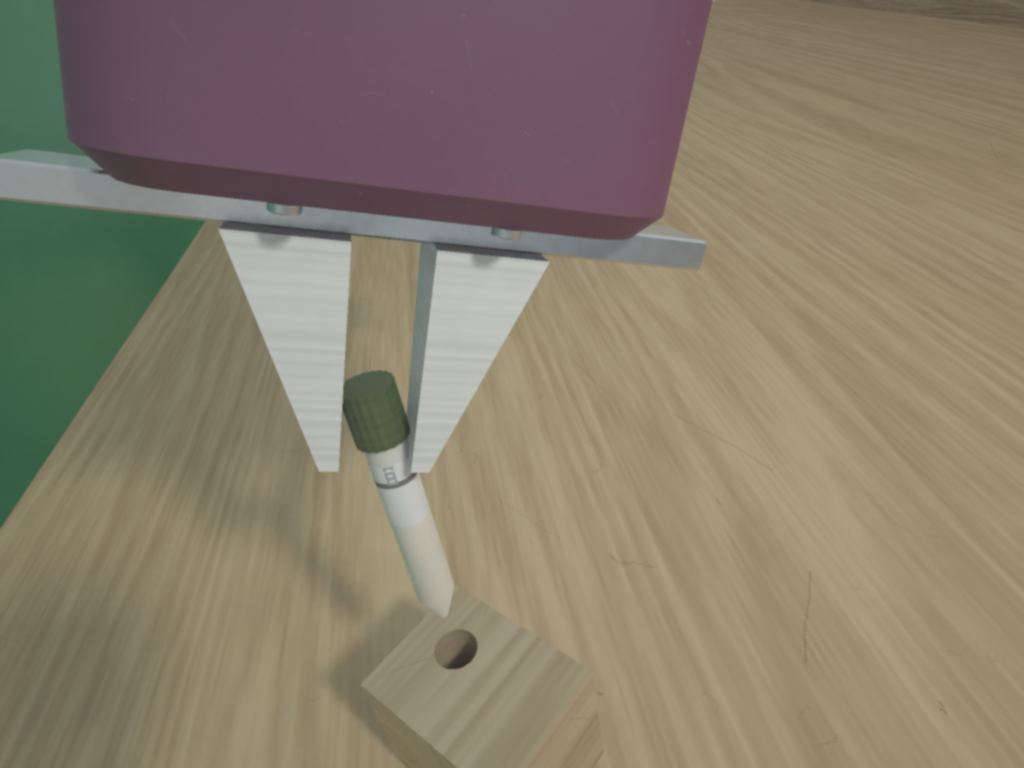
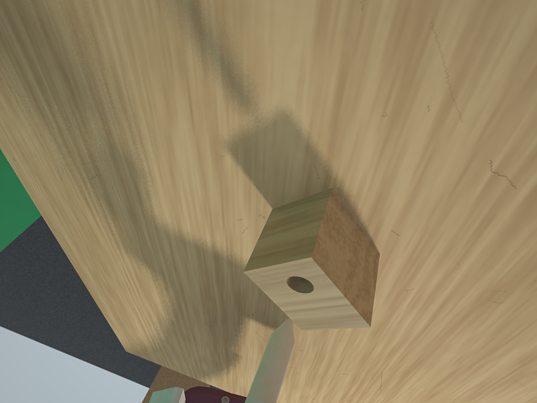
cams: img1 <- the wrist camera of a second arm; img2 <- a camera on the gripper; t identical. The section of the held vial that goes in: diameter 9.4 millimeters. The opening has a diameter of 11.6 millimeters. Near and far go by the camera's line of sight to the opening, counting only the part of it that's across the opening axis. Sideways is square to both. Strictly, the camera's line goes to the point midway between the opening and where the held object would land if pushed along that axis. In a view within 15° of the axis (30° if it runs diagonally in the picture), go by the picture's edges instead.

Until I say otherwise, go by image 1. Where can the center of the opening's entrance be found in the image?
(455, 648)
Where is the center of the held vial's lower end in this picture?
(443, 614)
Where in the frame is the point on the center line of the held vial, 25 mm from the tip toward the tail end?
(417, 537)
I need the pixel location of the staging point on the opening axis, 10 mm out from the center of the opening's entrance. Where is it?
(448, 626)
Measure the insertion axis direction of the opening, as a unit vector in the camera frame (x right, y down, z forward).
[0.15, 0.81, 0.57]
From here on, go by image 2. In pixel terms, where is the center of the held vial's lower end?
(289, 321)
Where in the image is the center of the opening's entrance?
(300, 285)
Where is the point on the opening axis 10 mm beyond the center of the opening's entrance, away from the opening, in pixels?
(293, 306)
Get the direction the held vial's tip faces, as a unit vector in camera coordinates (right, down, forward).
[0.33, -0.57, 0.75]
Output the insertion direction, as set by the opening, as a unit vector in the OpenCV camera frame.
[0.32, -0.66, 0.68]
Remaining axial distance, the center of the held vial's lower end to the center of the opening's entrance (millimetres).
16.1 mm
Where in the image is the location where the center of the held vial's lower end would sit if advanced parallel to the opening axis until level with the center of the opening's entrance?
(299, 286)
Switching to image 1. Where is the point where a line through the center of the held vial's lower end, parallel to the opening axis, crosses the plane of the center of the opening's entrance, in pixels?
(456, 651)
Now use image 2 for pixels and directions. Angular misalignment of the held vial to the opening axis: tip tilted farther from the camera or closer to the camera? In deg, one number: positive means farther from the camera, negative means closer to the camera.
7
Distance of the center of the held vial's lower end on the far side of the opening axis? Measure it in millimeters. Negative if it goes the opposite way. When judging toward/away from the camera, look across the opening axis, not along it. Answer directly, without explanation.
0.9
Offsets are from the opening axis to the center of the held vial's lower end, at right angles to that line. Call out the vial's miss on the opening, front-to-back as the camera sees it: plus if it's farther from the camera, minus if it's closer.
+0.9 mm
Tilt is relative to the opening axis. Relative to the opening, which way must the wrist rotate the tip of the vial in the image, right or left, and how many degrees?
Left, 2 degrees
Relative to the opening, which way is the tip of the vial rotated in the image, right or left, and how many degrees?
Right, 2 degrees
